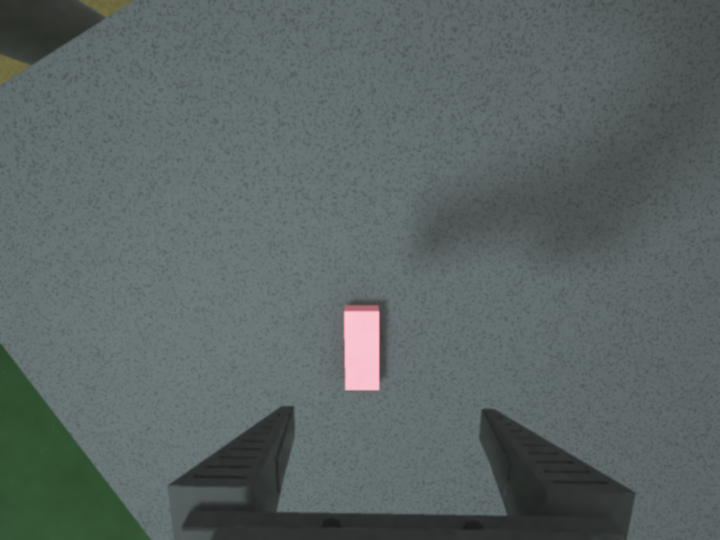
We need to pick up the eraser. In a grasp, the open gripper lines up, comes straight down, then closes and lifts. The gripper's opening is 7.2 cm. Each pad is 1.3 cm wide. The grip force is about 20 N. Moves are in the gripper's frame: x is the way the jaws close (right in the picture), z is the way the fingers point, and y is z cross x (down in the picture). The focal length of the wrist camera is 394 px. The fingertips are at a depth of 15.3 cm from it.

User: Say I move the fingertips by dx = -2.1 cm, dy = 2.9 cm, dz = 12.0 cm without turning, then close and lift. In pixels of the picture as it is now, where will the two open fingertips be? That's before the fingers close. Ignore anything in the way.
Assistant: [295, 355] and [397, 357]

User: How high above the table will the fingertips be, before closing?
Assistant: 0.4 cm

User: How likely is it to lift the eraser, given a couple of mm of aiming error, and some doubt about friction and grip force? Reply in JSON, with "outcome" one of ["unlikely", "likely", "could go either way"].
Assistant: {"outcome": "likely"}

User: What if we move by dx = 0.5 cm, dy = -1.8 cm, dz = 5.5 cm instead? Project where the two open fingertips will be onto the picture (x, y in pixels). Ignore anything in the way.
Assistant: [321, 327] and [460, 328]

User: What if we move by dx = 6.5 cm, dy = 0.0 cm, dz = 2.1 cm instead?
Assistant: [449, 394] and [613, 396]
